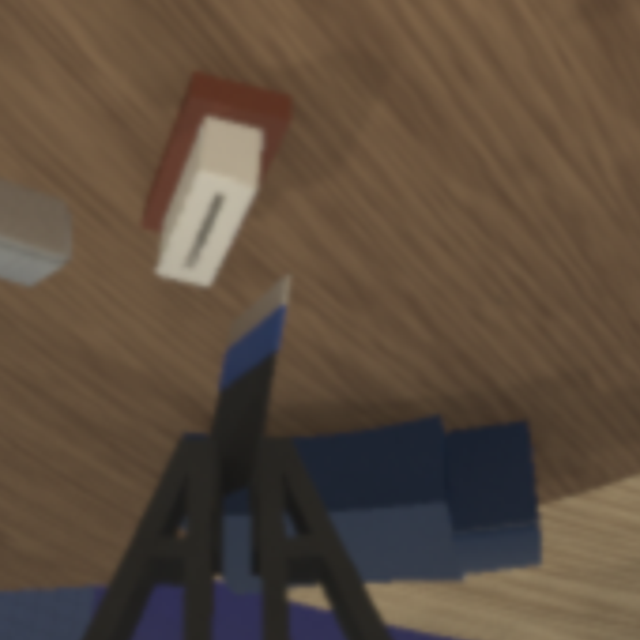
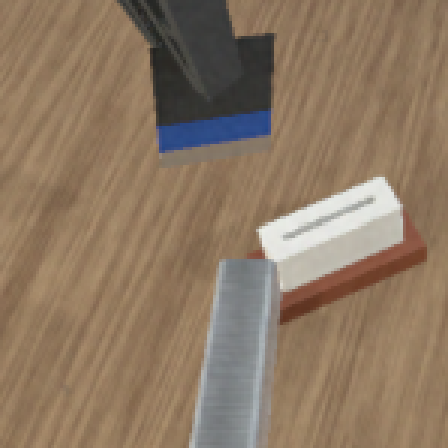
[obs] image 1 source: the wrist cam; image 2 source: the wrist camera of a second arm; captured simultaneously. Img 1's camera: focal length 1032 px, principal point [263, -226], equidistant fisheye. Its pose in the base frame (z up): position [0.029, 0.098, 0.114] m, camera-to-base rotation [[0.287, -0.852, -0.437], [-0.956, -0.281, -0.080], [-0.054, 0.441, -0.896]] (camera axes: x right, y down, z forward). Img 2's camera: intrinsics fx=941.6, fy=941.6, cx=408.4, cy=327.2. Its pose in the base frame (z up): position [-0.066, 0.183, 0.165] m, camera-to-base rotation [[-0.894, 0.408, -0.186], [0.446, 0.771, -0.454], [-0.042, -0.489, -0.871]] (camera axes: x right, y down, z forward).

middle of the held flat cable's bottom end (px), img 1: [259, 301]
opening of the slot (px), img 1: [204, 234]
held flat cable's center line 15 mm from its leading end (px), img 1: [239, 410]
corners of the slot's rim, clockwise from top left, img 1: [216, 194], [226, 196], [192, 270], [183, 268]
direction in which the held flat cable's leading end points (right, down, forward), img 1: [0.15, -0.59, 0.80]
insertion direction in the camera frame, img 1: [0.05, -0.44, 0.90]
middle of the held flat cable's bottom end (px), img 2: [216, 158]
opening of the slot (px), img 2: [329, 217]
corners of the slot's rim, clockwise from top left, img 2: [280, 234], [373, 194], [376, 200], [283, 239]
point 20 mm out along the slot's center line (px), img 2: [316, 149]
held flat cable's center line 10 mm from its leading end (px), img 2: [215, 117]
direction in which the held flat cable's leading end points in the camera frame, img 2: [-0.15, 0.52, 0.84]
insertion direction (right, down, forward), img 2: [0.04, 0.49, 0.87]
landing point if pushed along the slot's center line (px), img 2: [240, 231]
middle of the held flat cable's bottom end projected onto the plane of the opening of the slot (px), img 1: [268, 175]

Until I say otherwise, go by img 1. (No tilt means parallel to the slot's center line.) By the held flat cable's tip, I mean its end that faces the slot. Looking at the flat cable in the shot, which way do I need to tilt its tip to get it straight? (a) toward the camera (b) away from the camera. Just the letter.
b

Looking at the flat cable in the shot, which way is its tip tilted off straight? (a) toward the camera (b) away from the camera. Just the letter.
a

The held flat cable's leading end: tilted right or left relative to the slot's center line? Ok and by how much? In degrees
5° right

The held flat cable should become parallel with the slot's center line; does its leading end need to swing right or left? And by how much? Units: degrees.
5° left

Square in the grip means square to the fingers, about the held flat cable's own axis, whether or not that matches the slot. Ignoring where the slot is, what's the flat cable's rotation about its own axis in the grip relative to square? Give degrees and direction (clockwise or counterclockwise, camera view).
22° clockwise

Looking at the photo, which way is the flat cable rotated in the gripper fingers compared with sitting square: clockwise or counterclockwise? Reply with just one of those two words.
clockwise

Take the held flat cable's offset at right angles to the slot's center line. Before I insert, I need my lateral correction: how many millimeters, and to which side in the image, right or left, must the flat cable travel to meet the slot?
8.4 mm, left

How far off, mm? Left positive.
-8.4 mm

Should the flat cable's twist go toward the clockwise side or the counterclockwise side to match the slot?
counterclockwise

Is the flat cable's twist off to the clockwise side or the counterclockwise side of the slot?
clockwise

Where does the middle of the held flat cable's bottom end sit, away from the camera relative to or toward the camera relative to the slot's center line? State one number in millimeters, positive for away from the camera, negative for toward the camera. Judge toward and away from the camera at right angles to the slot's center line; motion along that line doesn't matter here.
-15.2

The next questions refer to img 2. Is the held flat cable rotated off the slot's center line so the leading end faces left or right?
left

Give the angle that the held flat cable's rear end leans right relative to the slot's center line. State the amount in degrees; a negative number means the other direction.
12
